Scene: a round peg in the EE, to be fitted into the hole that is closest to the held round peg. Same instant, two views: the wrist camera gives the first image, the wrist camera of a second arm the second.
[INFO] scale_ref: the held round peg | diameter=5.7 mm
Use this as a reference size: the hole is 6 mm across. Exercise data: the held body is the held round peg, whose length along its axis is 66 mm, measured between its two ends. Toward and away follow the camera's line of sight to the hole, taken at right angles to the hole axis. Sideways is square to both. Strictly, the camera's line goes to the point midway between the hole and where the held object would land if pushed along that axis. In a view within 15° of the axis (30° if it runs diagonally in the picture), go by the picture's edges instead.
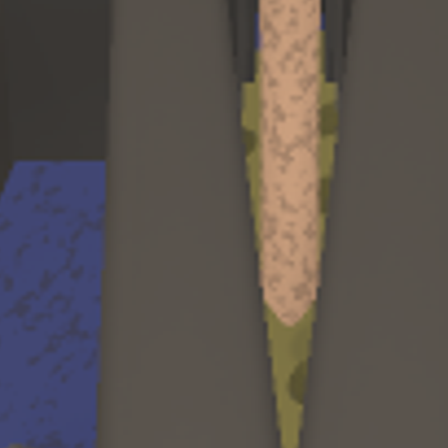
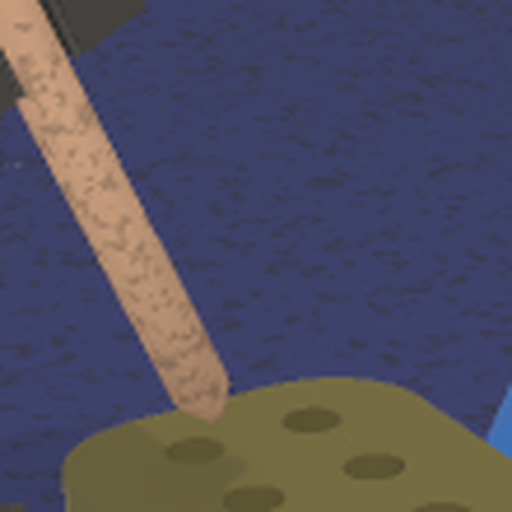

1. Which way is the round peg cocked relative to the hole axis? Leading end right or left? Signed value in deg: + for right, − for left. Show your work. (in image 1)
Leading end at [289, 319]
30 mm back along its center line: [289, 58]
If it were straight, that would be at [158, 104]
The difference has a component of 135.7 px right
At about 10.63 px/mm, that's 135.7 / 10.63 = 12.8 mm
Its top leans asin(12.8 / 30) = 25° that way, so its leading end points left
Final answer: -25

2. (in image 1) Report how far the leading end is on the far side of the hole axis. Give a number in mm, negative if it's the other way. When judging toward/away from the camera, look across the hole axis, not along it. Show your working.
Image 1: leading end at [289, 319], hole at [314, 378]
Image 2: leading end at [213, 414], hole at [194, 450]
Let g be the gap along the axis, d the offset away from image 1's camera, and s the offset to the right in image 1
s ≈ 1.0 mm
In image 1 it looks 6.0 mm out along the axis: 0.73 g + 0.68 d = 6.0
In image 2 it looks 3.3 mm out along the axis: 0.91 g - 0.26 d - 0.33 s = 3.3
Solving: g = 5.0 mm, d = 3.5 mm
Final answer: 3.5
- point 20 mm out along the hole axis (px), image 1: [229, 239]
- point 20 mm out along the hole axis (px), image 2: [181, 258]
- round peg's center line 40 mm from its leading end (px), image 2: [51, 100]
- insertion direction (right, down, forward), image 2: [0.04, 0.92, 0.38]
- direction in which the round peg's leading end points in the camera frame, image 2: [0.31, 0.70, 0.64]
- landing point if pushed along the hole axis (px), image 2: [216, 462]
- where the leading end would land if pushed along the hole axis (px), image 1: [310, 352]
